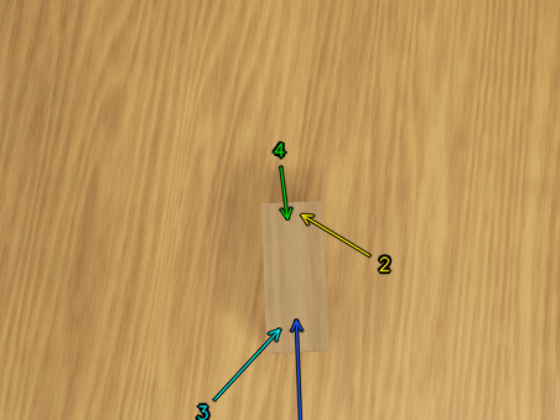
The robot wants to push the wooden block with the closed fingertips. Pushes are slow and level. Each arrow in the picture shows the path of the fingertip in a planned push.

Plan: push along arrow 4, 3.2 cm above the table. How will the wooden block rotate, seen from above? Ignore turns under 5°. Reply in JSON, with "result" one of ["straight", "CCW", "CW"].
{"result": "straight"}
